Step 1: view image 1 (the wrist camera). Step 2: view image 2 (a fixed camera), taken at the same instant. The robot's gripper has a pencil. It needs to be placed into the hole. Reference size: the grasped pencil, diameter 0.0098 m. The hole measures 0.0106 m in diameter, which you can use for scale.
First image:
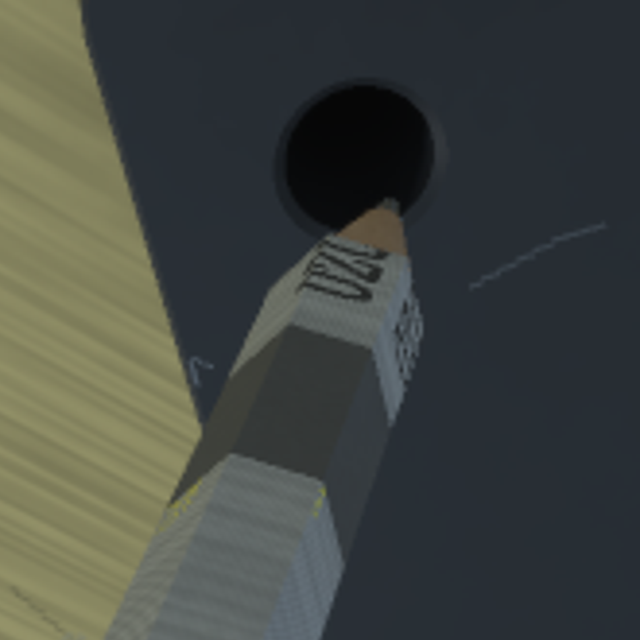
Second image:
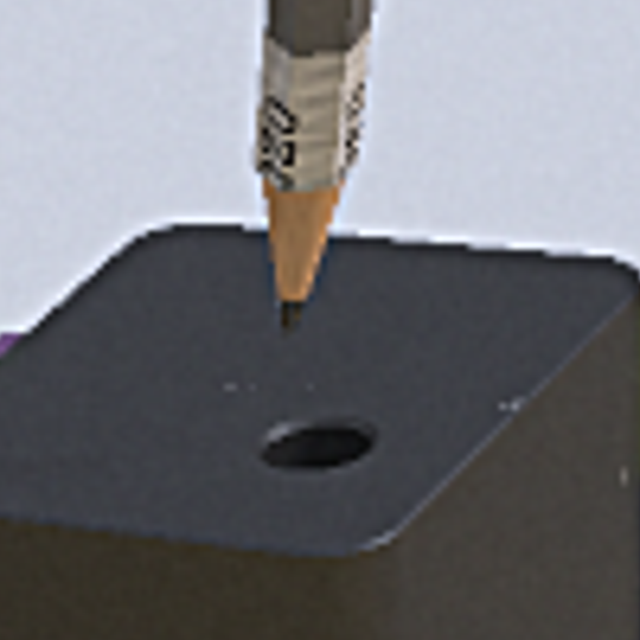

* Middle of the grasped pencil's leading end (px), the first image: [390, 205]
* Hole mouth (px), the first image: [360, 164]
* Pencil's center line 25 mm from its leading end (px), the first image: [333, 345]
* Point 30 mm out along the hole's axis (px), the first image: [394, 341]
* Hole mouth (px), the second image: [316, 442]
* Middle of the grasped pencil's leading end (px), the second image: [289, 332]
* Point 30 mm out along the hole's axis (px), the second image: [300, 161]
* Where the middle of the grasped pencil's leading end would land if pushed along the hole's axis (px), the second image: [296, 447]
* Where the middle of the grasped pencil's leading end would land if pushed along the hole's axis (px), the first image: [375, 138]
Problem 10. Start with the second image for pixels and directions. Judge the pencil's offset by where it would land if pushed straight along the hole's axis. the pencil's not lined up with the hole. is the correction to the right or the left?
to the right
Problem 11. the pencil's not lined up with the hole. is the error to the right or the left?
to the left
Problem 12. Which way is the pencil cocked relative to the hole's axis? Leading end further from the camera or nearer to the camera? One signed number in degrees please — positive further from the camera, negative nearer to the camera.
10.6
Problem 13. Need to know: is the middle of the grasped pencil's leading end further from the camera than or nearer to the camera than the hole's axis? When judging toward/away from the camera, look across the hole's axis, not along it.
Nearer
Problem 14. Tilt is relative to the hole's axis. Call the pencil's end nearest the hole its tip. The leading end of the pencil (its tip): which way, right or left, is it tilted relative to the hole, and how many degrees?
Left, 7.0°
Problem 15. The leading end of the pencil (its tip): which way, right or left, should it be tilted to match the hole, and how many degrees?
Right, 7.0°
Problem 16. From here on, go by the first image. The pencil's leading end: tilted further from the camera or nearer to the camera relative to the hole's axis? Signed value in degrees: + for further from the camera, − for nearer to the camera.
5.7
